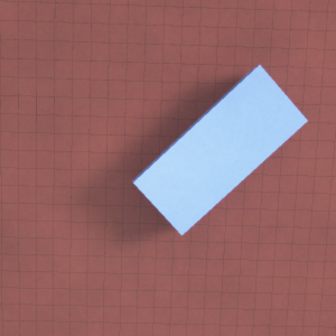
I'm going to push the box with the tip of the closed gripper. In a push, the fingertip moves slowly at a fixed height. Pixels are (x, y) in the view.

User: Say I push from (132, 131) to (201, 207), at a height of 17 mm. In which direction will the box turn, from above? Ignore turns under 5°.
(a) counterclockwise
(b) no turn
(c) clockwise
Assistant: a
